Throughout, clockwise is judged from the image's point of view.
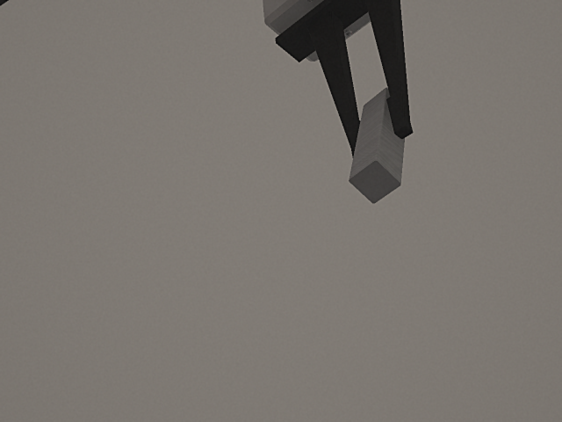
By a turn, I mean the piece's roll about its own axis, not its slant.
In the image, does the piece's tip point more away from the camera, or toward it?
Toward
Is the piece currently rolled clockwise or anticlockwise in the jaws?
Anticlockwise
